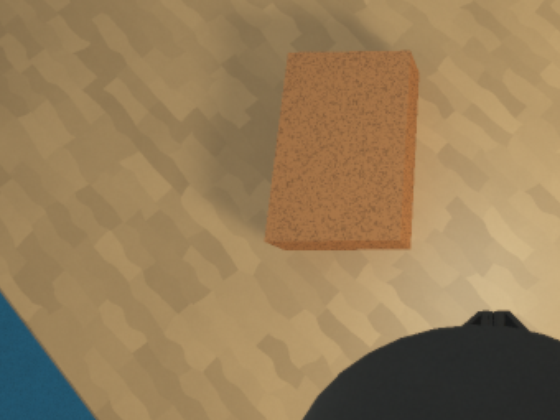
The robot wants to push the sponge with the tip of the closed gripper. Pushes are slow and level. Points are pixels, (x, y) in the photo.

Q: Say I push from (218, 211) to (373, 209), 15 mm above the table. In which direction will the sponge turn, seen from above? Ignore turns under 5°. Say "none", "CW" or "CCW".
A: CCW
